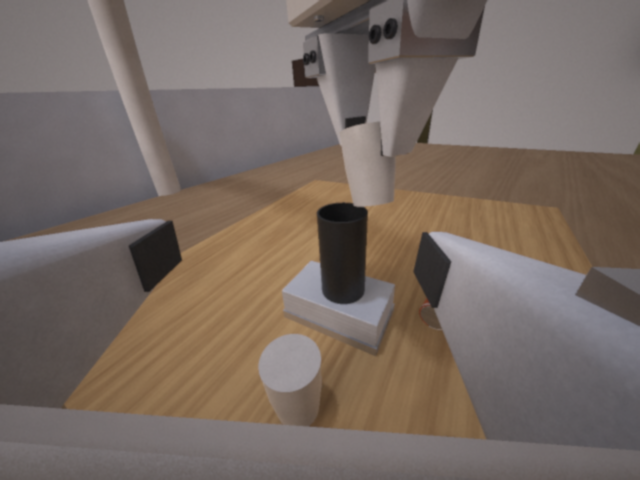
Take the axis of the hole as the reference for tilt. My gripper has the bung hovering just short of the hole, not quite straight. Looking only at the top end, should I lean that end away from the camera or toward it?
Toward the camera.

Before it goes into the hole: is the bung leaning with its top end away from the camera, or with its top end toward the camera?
away

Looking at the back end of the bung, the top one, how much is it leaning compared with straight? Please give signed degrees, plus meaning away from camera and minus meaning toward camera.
+14.8°

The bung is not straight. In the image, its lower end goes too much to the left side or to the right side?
right

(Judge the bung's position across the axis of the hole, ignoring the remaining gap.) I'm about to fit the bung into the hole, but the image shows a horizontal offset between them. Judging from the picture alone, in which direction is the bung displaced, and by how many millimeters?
Right, 18.6 mm.

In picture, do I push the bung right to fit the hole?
No

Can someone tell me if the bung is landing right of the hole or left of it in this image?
It's landing right of it.
